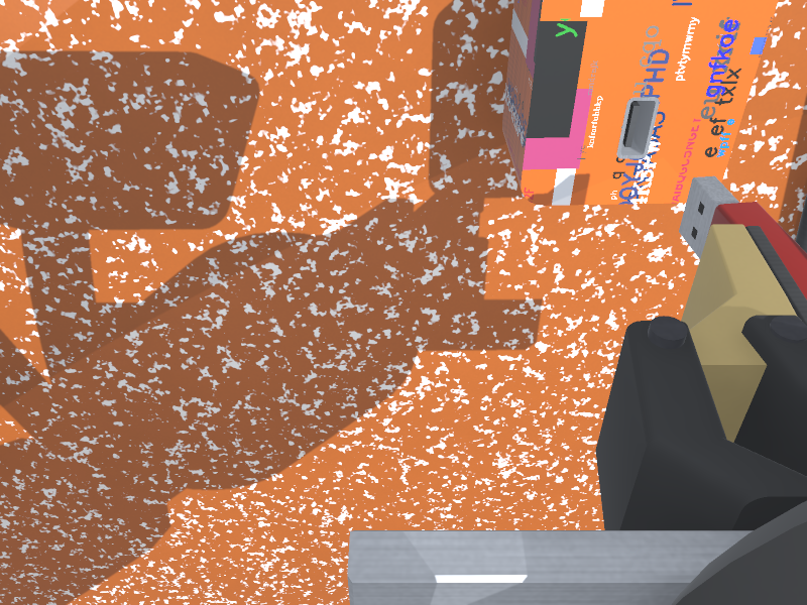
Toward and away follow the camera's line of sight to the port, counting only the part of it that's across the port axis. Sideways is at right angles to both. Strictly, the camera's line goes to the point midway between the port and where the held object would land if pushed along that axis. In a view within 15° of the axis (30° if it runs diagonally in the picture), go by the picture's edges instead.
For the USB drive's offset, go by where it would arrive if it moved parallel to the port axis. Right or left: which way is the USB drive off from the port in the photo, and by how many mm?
Right, 1.8 mm
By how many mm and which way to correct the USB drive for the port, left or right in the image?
1.8 mm left
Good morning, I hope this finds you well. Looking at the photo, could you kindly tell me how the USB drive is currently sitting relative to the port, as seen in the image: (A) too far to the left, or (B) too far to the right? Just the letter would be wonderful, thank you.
B
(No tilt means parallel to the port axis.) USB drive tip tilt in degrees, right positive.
-5
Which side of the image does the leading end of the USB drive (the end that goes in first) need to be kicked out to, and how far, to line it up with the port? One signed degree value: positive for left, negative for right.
-5°
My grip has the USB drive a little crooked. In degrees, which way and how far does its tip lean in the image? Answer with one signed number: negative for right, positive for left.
5°
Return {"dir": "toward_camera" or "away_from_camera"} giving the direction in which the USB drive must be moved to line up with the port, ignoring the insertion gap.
{"dir": "toward_camera"}
